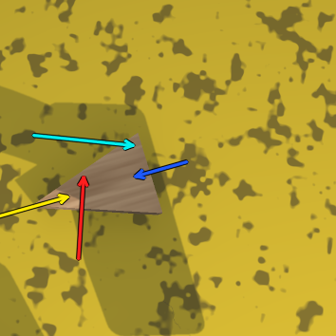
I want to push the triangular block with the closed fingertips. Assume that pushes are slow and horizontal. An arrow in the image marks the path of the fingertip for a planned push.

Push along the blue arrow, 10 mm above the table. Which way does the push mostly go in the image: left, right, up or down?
left

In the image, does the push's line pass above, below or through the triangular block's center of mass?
Through it

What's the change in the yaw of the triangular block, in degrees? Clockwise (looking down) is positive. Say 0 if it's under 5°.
0
